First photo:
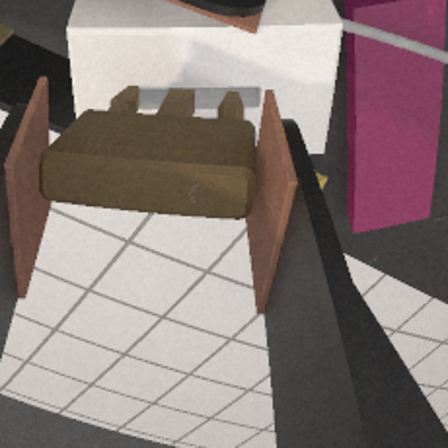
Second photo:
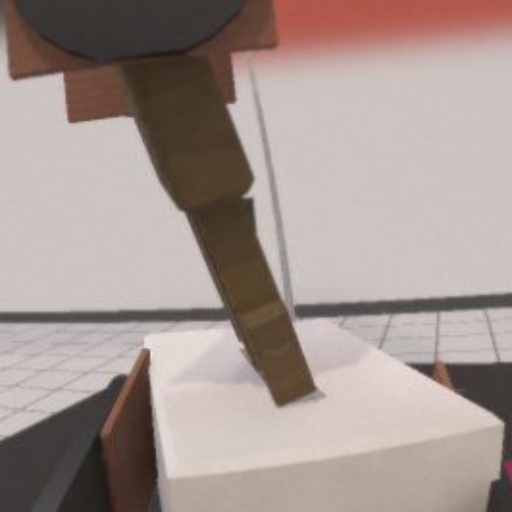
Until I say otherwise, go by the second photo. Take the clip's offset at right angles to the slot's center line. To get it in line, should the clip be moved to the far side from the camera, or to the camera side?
To the far side from the camera, 4 mm.

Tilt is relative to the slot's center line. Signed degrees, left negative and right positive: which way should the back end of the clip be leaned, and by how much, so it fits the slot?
+18°

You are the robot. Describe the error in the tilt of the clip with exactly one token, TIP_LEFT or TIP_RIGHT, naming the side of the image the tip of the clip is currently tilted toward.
TIP_RIGHT

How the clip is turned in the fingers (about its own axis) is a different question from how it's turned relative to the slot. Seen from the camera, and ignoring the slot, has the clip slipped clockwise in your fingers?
No

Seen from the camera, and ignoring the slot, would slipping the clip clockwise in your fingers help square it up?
Yes

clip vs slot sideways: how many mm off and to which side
1 mm, left

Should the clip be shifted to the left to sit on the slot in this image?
No

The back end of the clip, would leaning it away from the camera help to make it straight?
Yes

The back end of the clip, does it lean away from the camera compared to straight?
No

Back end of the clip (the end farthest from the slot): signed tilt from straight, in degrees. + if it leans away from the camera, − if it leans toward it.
-12°
